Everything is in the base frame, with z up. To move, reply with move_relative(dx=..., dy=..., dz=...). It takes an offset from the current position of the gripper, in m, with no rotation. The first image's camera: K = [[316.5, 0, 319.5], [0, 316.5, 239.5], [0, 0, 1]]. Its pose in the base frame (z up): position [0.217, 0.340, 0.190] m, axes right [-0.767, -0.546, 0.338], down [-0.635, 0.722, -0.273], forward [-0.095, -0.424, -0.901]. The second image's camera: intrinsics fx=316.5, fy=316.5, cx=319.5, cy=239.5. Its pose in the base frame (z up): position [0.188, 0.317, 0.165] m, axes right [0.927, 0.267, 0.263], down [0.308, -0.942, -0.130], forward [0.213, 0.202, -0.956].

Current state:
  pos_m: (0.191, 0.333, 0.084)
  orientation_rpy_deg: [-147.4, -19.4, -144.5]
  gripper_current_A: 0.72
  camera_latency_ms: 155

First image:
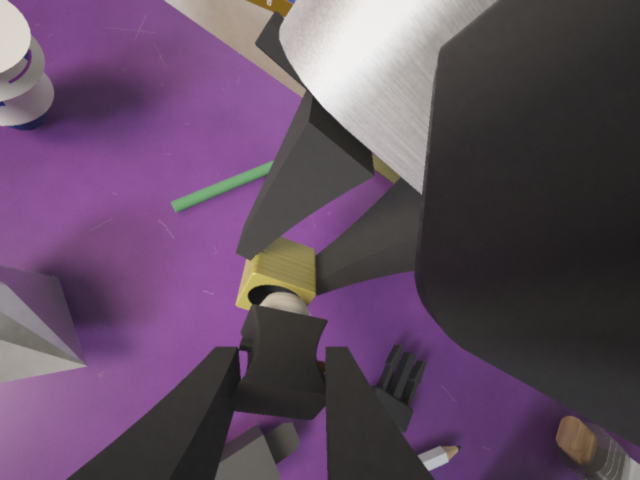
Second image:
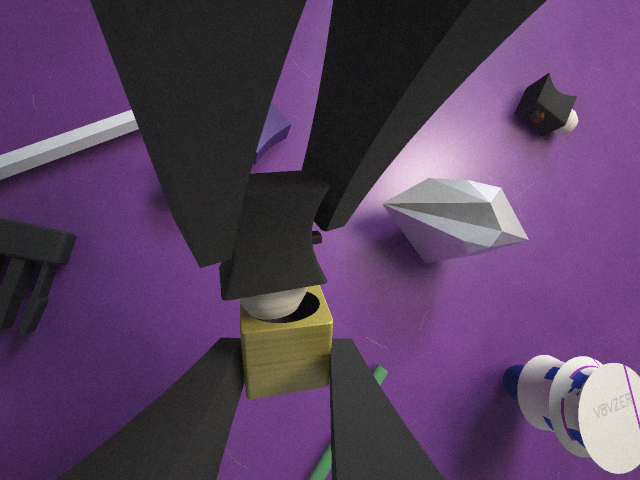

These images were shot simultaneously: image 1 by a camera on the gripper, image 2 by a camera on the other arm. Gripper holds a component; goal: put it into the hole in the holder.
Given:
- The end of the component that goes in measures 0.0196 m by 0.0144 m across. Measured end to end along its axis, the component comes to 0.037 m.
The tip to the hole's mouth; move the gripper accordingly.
move_relative(dx=0.003, dy=0.001, dz=-0.002)
